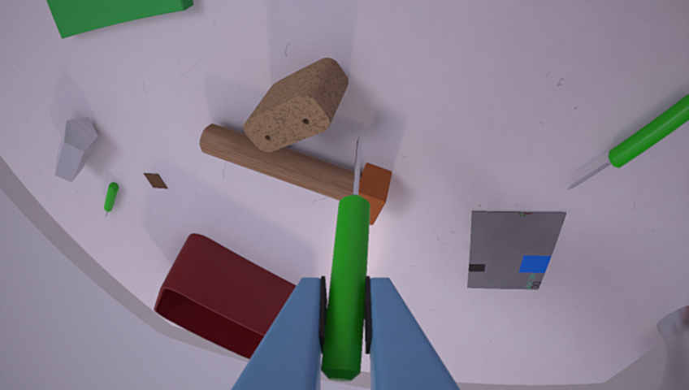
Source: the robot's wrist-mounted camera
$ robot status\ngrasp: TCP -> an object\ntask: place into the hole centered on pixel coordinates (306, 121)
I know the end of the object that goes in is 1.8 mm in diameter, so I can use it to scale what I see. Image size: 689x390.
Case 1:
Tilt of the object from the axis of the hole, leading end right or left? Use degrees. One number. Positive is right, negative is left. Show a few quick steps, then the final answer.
Leading end at (359, 136)
50 mm back along its center line: (349, 271)
If it were straight, that would be at (319, 259)
The difference has a component of 33.4 px right
At about 3.83 px/mm, that's 33.4 / 3.83 = 8.7 mm
Its tail end leans asin(8.7 / 50) = 10° that way, so its leading end points left
Answer: -10
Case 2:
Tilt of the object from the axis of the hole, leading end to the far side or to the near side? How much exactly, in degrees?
Near side, 2°
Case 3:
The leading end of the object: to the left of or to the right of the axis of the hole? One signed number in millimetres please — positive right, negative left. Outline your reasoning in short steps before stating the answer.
Leading end at (359, 136), hole at (306, 121)
Gap along the axis ≈ 5.1 mm
Pushed straight in, it lands at (362, 127)
Its miss has a component of 54.5 px right
Scale that way ≈ 2.78 px/mm
Offset = 54.5 / 2.78 = 19.6 mm
Answer: 19.6
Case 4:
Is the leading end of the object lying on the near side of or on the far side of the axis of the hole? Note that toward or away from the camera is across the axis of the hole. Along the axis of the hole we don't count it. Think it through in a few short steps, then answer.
Leading end at (359, 136), hole at (306, 121)
Gap along the axis ≈ 5.1 mm
Pushed straight in, it lands at (362, 127)
Its miss has a component of 16.5 px to the near side
Scale that way ≈ 2.12 px/mm
Offset = 16.5 / 2.12 = 7.8 mm
Answer: Near side
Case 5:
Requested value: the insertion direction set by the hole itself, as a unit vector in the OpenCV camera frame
[0.23, -0.73, 0.64]
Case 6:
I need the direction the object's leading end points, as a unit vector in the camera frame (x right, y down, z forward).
[0.08, -0.81, 0.58]
